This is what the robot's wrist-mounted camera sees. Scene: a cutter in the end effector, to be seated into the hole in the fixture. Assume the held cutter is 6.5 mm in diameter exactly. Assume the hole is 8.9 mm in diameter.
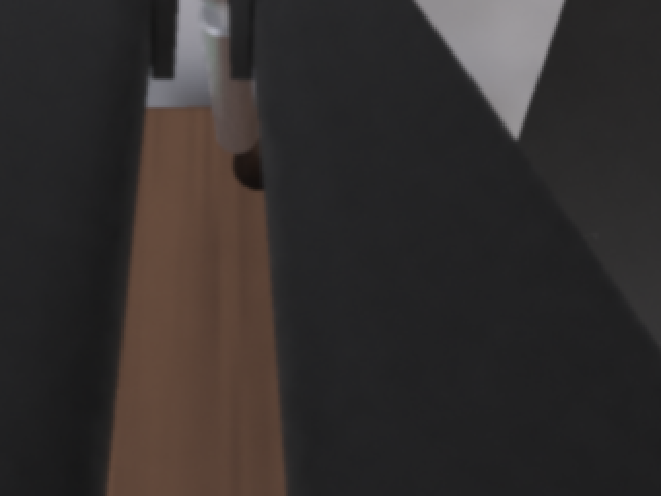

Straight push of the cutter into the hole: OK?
No. Swing the cutter's rear end 3° right, pivoting on its leading end. Shift the cutter 3.5 mm right. Then push it straight in.
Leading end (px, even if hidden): (237, 136)
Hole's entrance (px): (259, 164)
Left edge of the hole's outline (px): (232, 163)
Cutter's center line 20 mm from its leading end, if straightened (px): (237, 72)
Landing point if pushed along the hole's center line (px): (238, 159)
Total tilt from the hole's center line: 3°
